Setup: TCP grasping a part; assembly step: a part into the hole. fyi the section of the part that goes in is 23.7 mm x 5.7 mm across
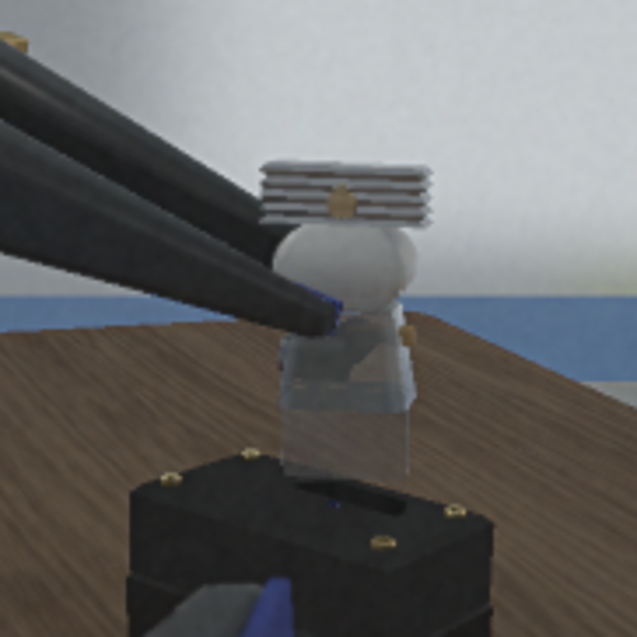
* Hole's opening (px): (355,496)
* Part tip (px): (348,475)
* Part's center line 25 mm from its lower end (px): (347,344)
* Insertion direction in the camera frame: [-0.07, 0.96, 0.27]
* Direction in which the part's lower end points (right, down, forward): [-0.04, 0.97, 0.24]
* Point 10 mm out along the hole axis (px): (357,446)

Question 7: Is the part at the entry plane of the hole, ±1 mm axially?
No
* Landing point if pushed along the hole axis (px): (347,508)
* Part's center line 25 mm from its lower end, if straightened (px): (352,345)

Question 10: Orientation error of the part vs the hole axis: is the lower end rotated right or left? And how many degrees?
2° right

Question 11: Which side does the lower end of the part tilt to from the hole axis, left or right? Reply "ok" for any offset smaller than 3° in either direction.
ok

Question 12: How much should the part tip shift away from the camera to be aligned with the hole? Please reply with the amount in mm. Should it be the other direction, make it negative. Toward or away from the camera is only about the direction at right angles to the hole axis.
7.1

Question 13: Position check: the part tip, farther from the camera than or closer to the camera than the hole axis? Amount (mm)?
7.1 mm closer

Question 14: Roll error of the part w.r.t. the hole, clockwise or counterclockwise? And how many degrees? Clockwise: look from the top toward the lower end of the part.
28° counterclockwise

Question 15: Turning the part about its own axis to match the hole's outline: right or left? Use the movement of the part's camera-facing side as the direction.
Left
